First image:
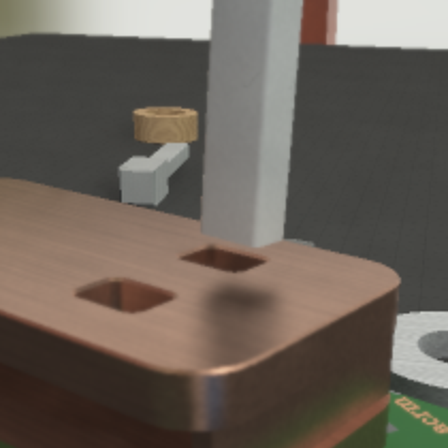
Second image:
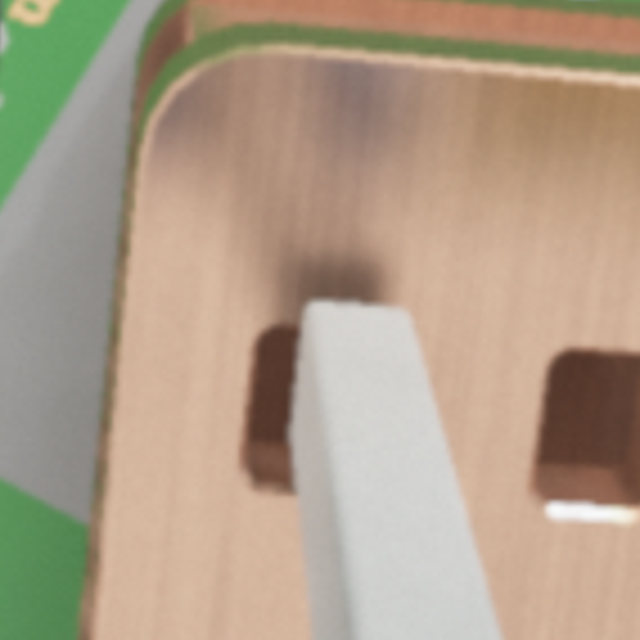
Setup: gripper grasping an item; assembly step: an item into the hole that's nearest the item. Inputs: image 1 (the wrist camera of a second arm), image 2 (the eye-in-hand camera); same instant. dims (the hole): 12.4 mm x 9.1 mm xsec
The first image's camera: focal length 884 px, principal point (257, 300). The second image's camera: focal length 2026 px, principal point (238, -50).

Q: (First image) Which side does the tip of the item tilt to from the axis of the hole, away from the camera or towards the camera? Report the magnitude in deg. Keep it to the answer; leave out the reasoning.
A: Towards, 1°

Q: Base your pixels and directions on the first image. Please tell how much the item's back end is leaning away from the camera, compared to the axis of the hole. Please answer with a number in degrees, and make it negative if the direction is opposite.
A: 1

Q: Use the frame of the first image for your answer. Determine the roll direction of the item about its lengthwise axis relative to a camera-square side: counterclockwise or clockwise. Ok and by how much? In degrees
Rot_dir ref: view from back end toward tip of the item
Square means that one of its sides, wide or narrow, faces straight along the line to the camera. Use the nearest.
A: Clockwise, 36°

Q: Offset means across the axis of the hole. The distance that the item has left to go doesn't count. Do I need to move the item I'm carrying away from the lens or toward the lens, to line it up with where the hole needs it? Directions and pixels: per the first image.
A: I need to move it away from the lens.

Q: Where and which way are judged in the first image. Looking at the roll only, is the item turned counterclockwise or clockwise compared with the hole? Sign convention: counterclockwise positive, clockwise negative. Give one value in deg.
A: 1

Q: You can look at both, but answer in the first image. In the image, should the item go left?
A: Yes

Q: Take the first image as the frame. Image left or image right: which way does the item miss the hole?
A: Image right

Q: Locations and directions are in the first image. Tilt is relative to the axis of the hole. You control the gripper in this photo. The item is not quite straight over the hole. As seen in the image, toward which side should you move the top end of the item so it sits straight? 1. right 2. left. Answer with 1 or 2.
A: 2

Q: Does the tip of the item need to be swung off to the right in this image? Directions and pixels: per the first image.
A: Yes.
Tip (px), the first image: (241, 236)
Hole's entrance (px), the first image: (222, 257)
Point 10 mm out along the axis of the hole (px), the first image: (223, 195)
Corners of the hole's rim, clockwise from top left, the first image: (173, 256), (210, 243), (271, 258), (235, 273)
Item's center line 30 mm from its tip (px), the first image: (255, 27)
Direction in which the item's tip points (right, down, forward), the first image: [-0.07, 0.94, 0.33]
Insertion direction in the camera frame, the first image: [-0.02, 0.94, 0.35]
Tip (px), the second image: (350, 378)
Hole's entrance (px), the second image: (312, 412)
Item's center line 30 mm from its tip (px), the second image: (388, 584)
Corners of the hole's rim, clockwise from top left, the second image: (260, 327), (384, 337), (364, 494), (242, 485)
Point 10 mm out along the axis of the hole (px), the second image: (326, 474)
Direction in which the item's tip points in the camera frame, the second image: [-0.02, -0.17, 0.98]
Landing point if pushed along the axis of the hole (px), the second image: (343, 351)
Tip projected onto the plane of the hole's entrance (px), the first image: (240, 266)
